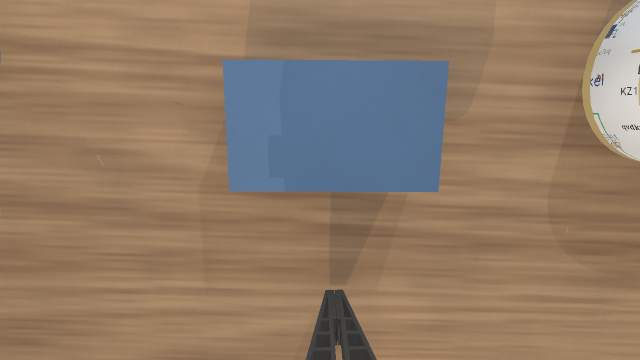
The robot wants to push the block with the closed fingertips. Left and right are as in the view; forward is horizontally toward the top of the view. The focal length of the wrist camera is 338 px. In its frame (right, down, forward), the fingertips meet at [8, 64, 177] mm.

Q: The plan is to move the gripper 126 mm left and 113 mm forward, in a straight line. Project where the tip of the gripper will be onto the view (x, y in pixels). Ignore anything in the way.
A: [58, 78]

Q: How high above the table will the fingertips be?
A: 12 mm

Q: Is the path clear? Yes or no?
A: Yes

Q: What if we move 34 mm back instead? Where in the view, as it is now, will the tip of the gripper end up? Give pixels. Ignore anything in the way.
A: [333, 359]
